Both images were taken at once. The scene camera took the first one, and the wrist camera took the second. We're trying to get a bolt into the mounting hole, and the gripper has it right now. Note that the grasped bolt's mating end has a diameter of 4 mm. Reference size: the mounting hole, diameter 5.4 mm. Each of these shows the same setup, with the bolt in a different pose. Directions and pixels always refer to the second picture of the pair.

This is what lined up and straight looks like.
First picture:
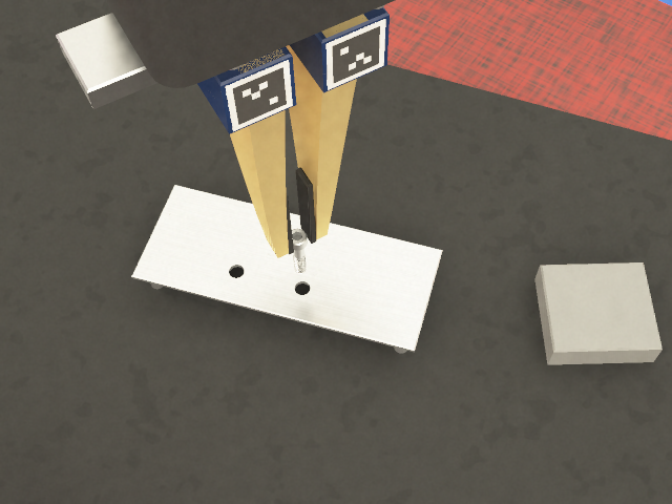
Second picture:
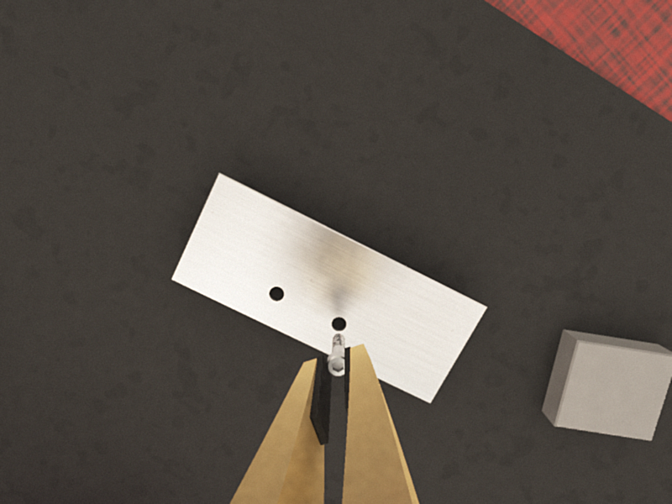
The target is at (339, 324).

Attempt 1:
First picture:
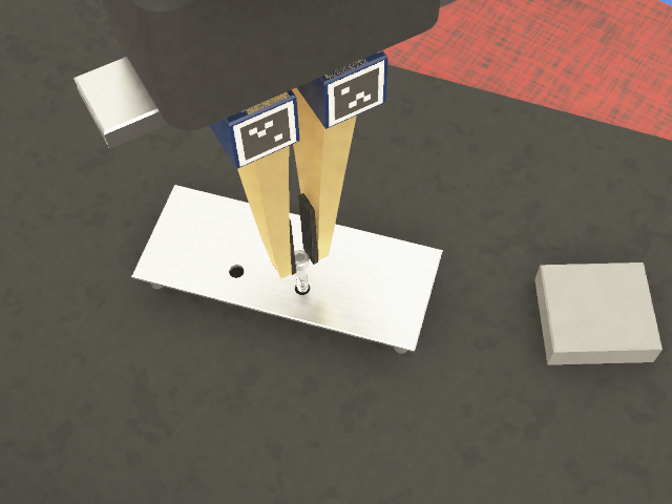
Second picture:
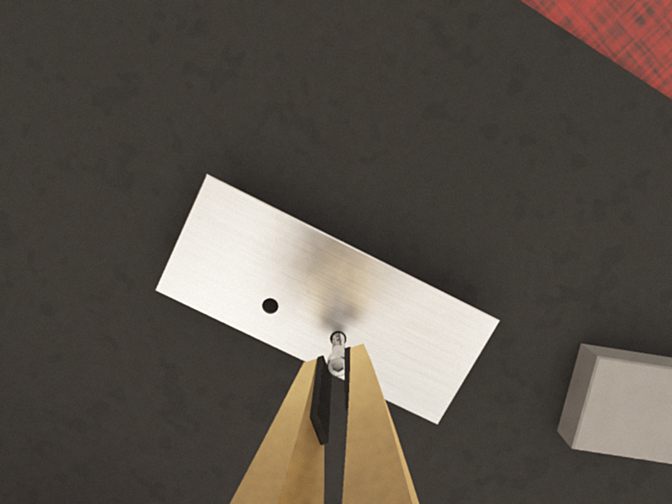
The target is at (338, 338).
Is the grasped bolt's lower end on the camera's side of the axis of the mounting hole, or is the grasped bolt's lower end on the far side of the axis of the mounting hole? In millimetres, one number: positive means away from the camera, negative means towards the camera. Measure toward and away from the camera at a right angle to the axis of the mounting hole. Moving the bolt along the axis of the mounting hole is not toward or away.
-0.1
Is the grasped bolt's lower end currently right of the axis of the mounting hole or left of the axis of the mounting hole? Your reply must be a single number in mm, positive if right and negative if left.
+0.1
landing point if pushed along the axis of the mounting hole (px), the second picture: (338, 338)
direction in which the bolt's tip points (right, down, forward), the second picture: [0.01, -0.18, 0.98]

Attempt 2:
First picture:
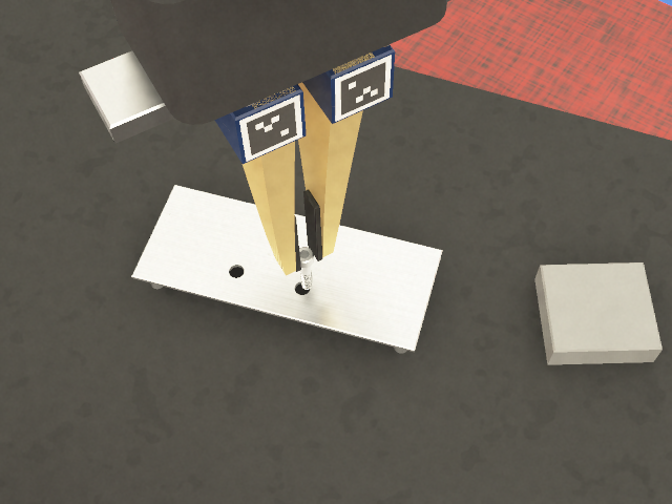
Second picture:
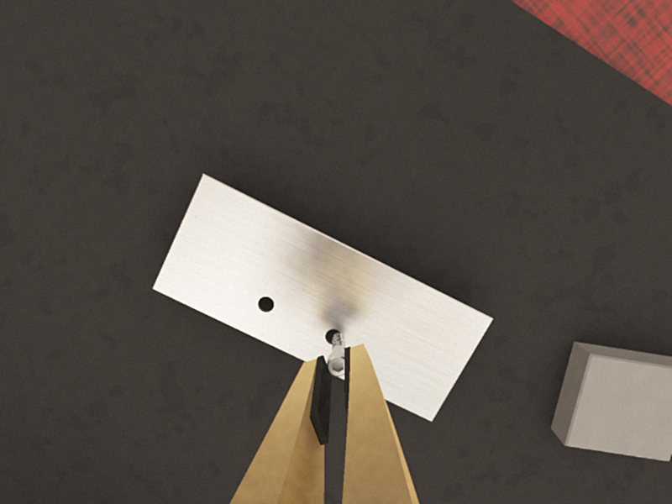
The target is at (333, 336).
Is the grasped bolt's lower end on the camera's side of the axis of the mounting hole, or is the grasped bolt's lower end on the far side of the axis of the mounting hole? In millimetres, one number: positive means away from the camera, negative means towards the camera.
-0.2
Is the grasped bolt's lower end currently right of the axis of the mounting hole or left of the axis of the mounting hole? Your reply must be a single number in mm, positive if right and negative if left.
+1.7
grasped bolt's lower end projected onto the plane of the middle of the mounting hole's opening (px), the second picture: (338, 336)
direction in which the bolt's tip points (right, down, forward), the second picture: [0.01, -0.18, 0.98]

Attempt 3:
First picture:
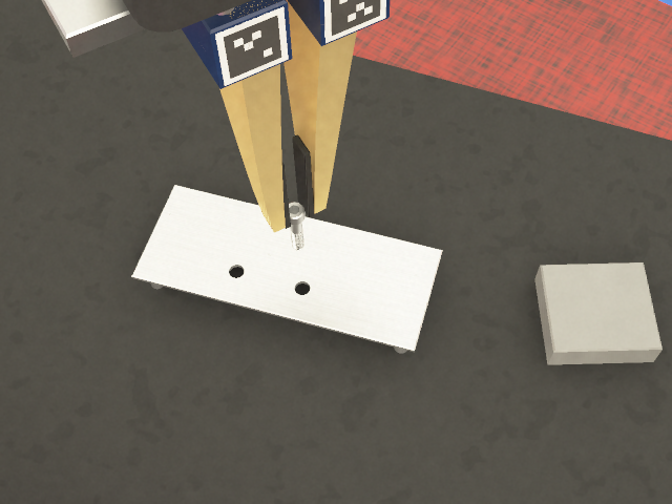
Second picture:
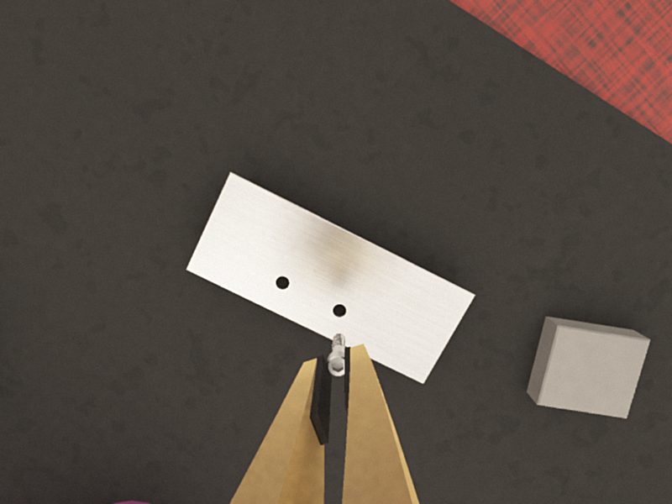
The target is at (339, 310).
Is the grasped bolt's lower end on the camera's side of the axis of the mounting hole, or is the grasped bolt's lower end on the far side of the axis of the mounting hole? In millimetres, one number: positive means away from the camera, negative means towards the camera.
0.0
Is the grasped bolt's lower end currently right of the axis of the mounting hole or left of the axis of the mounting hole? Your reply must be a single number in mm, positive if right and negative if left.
0.0
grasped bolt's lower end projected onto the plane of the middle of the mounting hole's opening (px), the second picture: (339, 310)
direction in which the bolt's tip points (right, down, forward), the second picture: [0.02, -0.19, 0.98]

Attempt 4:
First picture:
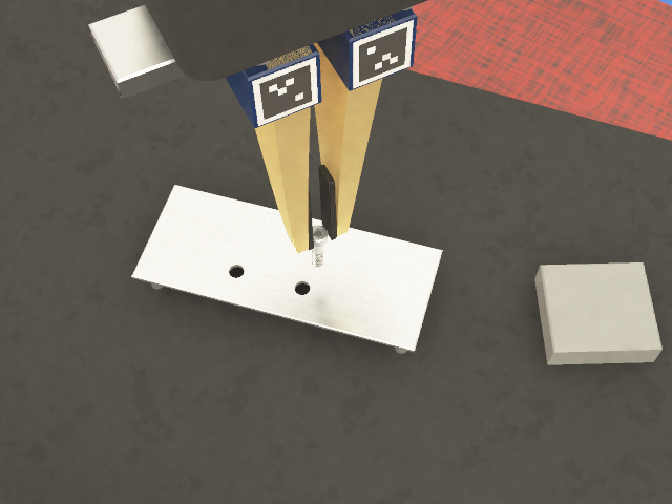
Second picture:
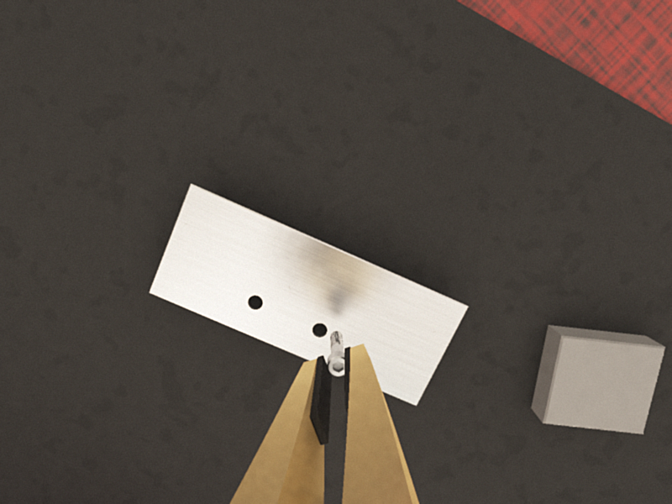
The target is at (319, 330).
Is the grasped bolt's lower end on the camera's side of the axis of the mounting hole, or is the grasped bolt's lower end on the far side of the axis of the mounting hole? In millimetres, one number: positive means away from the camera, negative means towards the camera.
-3.0
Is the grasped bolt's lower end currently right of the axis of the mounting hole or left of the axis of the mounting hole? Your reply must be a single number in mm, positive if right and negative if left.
+5.7
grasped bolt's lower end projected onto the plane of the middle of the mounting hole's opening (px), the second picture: (336, 323)
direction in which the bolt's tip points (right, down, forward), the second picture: [-0.03, -0.23, 0.97]

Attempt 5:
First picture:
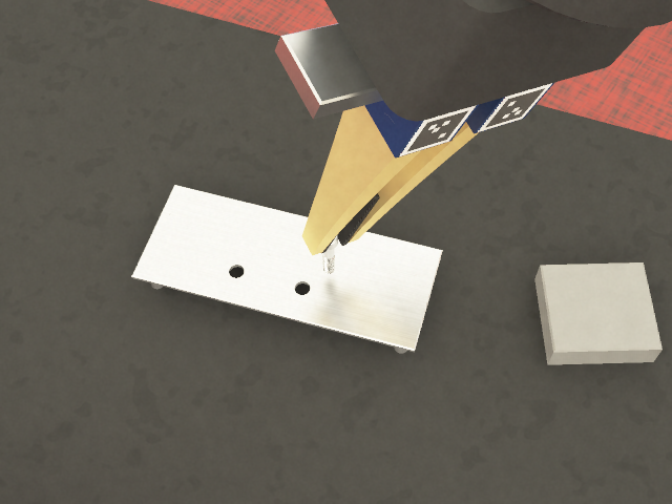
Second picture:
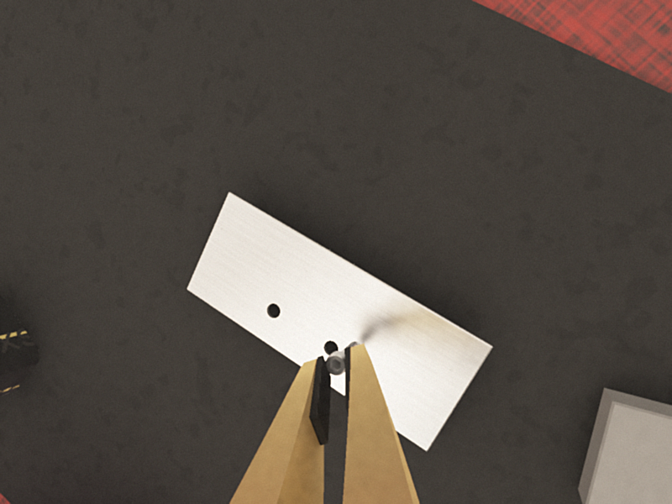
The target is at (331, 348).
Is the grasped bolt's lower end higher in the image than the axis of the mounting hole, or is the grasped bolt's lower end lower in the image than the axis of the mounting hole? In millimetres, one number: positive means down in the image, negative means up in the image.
-2.8
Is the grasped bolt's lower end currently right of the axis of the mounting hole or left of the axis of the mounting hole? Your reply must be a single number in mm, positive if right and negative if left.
+10.0
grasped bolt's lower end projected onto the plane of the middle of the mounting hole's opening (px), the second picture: (359, 342)
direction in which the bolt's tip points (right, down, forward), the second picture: [0.30, -0.05, 0.95]
